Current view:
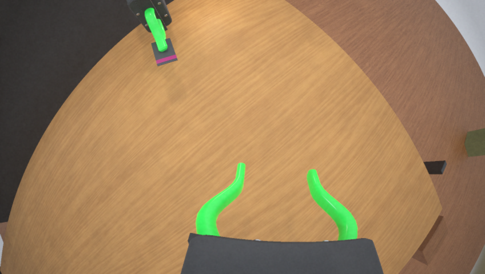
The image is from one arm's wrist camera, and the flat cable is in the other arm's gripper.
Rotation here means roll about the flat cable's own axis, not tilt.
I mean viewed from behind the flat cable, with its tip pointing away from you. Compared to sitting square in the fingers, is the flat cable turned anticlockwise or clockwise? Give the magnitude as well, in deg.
Anticlockwise, 16.9°
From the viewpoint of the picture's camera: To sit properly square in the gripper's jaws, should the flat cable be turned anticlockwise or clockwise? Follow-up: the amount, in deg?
Anticlockwise, 16.9°
